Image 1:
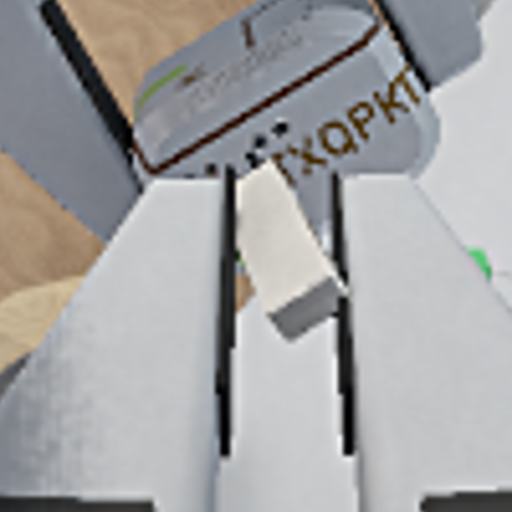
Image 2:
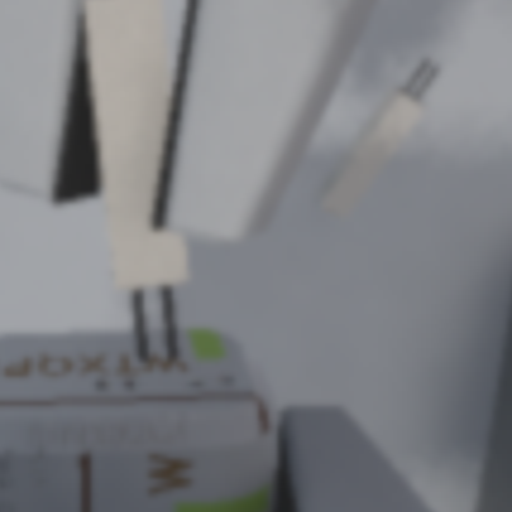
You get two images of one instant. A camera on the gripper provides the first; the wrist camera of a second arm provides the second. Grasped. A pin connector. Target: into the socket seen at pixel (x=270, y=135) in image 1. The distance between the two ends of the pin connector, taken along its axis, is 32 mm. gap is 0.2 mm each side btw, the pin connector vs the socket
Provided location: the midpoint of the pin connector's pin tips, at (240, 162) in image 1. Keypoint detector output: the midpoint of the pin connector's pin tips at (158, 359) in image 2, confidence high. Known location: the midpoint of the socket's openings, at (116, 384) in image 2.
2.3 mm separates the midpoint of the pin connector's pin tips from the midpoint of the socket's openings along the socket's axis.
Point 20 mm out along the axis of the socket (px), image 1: (290, 219)
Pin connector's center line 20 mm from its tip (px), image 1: (280, 246)
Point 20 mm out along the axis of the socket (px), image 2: (115, 160)
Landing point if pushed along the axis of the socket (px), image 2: (158, 383)
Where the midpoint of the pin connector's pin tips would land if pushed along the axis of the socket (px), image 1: (238, 153)
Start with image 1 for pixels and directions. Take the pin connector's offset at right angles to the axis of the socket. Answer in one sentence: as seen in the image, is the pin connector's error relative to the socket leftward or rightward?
Its error is leftward.
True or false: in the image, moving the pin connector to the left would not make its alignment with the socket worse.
False
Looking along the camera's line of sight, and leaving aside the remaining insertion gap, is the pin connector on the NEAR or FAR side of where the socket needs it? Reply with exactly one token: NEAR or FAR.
FAR
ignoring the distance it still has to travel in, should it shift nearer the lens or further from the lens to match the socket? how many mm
nearer the lens, 1.2 mm
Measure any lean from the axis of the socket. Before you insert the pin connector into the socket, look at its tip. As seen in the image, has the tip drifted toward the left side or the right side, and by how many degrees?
The left side, 5.9 degrees
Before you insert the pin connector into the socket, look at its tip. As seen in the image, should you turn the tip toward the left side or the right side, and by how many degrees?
The right side, 5.9 degrees
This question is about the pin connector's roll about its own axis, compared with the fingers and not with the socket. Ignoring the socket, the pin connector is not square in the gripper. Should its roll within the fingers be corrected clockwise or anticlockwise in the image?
Clockwise
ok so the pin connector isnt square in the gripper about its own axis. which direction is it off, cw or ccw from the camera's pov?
ccw
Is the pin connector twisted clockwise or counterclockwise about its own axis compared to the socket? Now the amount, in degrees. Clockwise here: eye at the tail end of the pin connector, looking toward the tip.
Hard to tell from this view: probably between 11.0 deg clockwise and 25.0 deg counterclockwise. A closer look or another angle would help.
